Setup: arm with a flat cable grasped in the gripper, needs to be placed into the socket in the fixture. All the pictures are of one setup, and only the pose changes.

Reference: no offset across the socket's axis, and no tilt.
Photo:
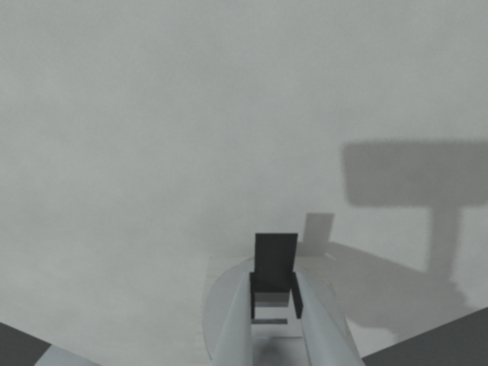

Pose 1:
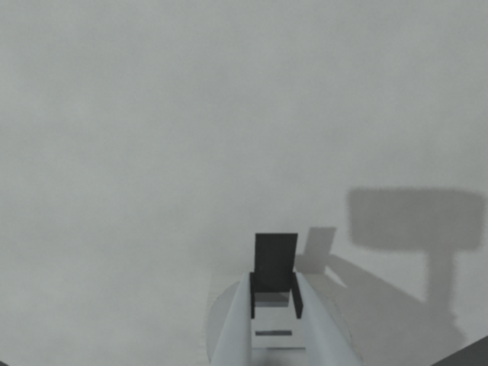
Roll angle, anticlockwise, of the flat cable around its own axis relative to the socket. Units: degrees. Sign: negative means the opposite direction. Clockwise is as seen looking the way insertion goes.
-0.5
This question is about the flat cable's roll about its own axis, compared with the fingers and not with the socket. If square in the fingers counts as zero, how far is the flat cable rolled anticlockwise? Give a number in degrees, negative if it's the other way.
0.0
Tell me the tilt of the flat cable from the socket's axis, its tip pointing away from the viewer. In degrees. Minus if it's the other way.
9.0
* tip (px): (270, 306)

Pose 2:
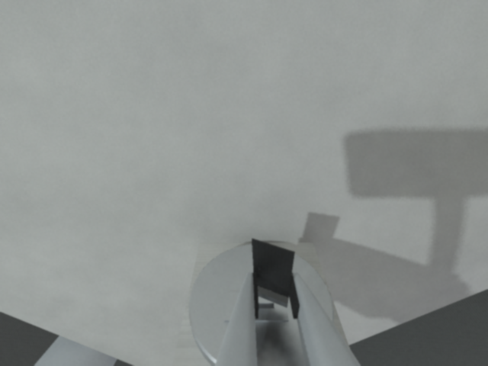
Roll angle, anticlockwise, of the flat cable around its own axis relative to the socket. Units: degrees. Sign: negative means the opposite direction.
-24.0
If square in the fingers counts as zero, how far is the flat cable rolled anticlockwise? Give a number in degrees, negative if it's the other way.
-23.7
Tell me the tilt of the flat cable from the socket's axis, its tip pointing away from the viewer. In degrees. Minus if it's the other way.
9.4
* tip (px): (270, 300)

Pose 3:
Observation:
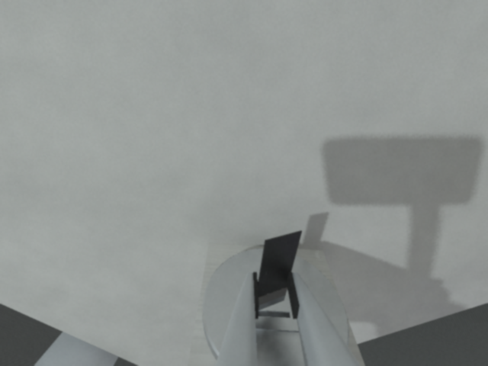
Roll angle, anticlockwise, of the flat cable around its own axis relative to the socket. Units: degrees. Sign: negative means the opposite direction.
23.9
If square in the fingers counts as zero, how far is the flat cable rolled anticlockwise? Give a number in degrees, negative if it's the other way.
23.9
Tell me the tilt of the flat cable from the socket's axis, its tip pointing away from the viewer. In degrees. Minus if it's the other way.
-1.3
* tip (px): (268, 305)

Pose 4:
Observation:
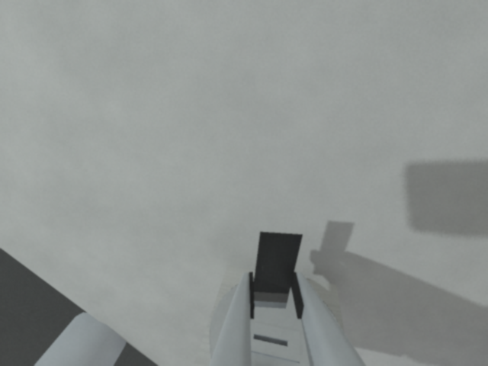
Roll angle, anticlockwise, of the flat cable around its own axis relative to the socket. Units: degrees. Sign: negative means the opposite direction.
10.2
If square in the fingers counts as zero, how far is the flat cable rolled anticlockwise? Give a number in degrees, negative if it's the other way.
-1.0
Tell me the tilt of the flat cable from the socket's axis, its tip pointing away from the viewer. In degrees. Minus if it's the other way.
-0.7
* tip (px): (268, 306)

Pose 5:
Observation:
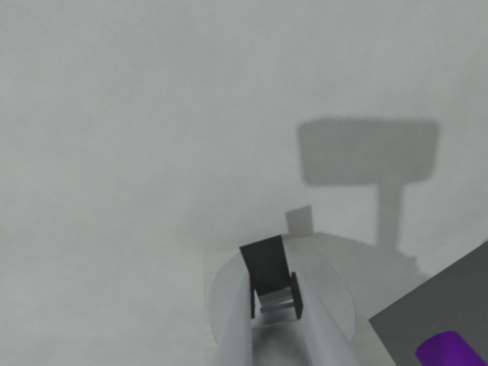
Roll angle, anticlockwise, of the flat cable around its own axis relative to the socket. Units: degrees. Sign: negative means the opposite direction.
-0.4
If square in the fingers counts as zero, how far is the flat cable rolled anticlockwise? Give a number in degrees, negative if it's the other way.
9.9
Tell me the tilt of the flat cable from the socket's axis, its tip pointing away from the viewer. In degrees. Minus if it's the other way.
6.4
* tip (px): (278, 302)

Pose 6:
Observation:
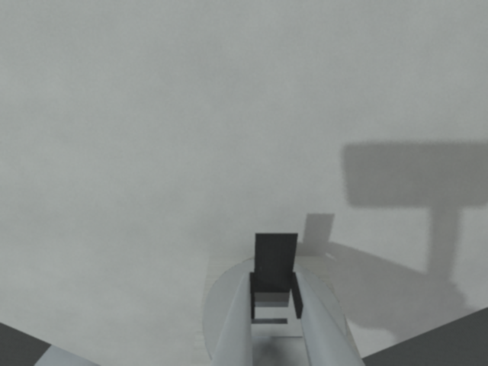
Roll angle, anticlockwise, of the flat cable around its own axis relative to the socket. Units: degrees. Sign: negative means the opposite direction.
0.0
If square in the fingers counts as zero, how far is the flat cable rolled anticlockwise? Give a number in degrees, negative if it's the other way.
0.0
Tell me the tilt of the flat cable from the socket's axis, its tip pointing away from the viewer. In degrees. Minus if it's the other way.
0.2
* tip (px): (270, 306)

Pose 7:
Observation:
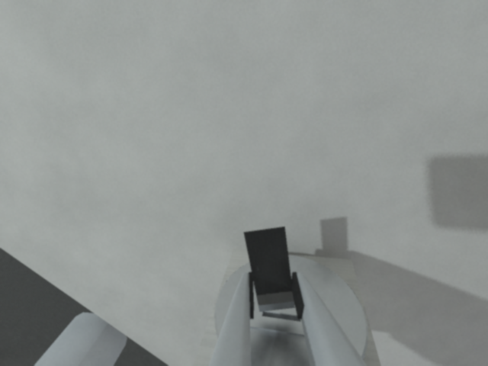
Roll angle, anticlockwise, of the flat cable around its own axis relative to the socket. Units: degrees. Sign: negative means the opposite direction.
11.3
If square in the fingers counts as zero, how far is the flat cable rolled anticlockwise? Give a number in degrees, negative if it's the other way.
-0.5
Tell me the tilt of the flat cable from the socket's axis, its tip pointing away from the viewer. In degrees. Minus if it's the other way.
-2.7
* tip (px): (276, 308)
